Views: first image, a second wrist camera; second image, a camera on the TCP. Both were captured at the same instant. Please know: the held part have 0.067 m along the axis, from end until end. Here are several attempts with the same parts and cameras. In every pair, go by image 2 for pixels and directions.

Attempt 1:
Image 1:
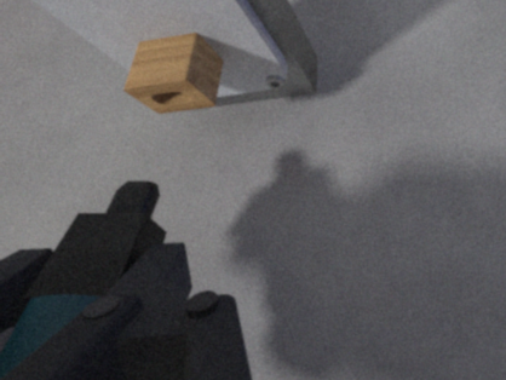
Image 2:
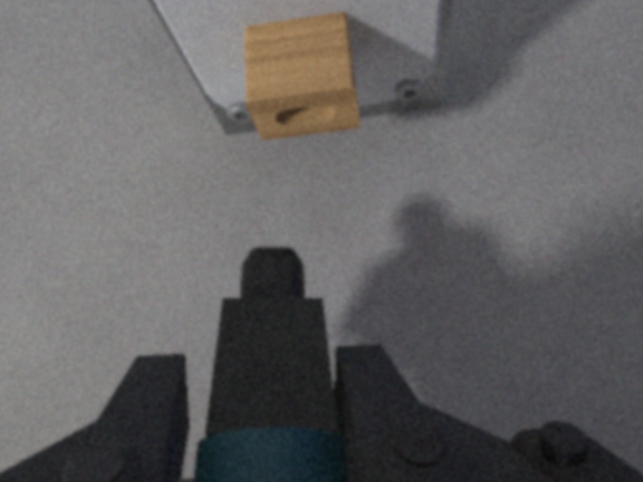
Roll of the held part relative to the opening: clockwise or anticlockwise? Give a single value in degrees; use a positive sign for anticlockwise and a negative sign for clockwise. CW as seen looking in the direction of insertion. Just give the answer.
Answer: -13
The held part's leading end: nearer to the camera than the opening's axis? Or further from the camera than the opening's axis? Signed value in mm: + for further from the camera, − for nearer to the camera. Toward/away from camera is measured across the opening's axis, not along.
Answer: 6.3

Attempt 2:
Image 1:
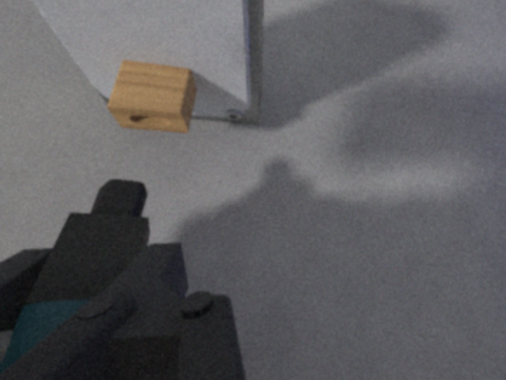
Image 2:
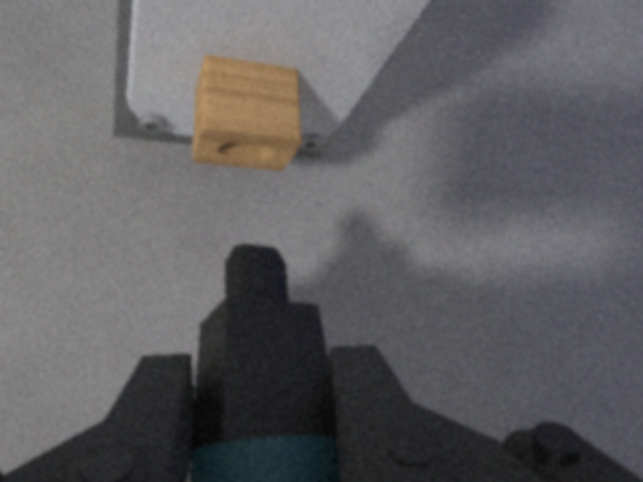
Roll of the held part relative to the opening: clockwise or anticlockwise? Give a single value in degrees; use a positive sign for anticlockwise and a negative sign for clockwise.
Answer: -10
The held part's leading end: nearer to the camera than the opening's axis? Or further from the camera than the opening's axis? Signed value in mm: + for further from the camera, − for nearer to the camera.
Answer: -5.0

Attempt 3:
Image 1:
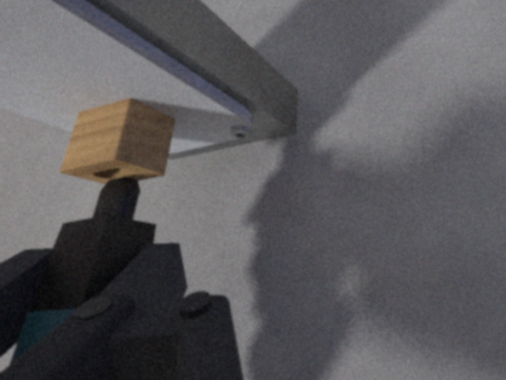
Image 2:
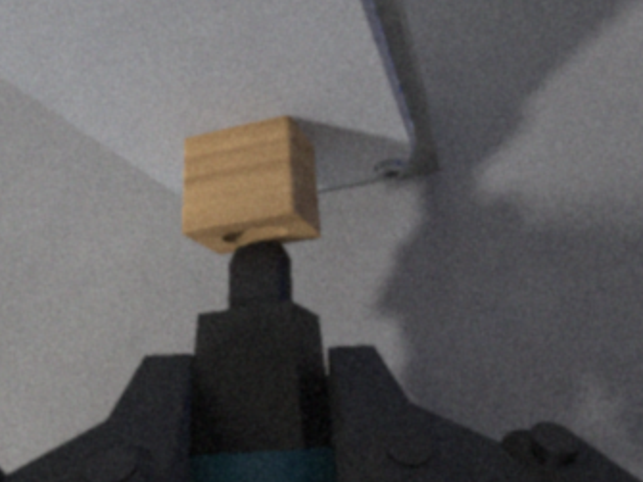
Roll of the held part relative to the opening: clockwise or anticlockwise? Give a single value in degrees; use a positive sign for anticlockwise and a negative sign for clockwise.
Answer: 2
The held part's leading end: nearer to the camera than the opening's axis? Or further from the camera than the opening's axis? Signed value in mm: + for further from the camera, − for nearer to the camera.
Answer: 2.6

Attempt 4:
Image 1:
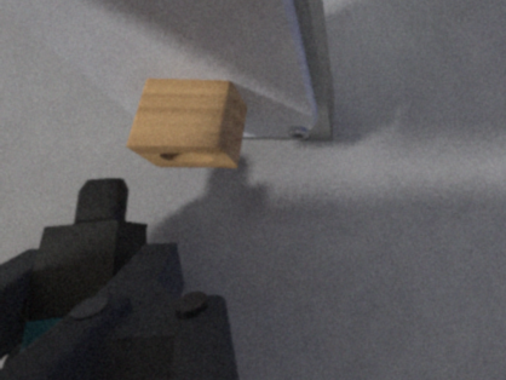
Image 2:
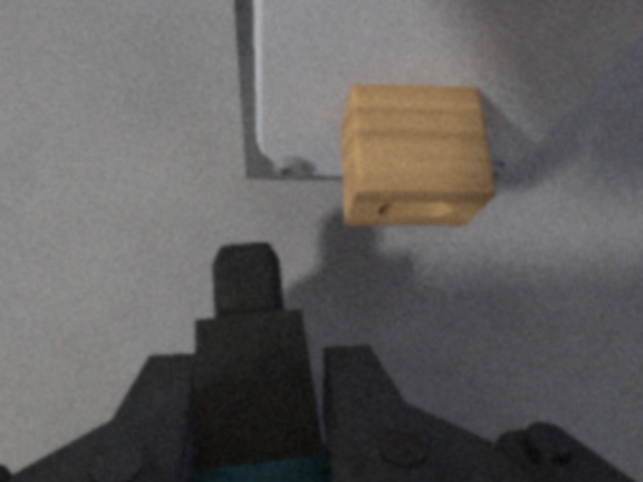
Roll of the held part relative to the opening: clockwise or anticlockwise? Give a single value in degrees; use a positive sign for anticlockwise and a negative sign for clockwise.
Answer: 0
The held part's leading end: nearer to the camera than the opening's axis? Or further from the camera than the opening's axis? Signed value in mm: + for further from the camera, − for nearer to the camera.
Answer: 8.8

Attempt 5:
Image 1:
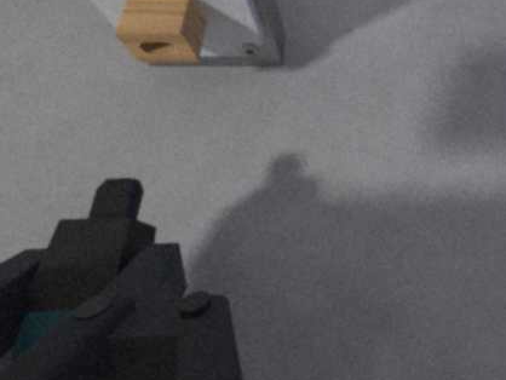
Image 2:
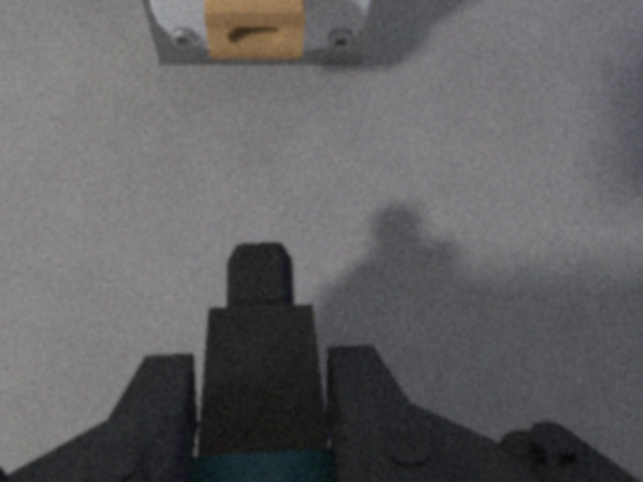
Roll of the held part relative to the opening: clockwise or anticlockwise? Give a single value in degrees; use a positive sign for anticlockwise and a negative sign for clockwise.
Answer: 0
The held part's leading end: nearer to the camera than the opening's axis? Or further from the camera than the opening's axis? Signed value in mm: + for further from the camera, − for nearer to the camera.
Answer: 0.0
